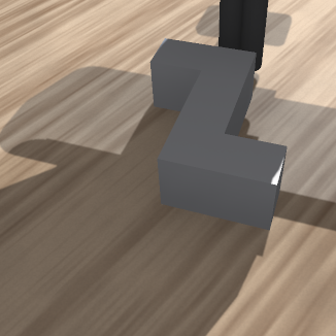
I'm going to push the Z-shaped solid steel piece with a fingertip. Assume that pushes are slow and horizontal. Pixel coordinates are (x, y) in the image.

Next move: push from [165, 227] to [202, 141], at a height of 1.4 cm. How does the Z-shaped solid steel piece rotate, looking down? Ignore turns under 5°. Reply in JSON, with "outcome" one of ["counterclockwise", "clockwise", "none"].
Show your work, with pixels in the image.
In the image, it goes mostly up.
The center of mass is at [211, 123].
The push's line passes through the center of mass.
Pushing up, through the center of mass, slides it with almost no turn.
Answer: {"outcome": "none"}
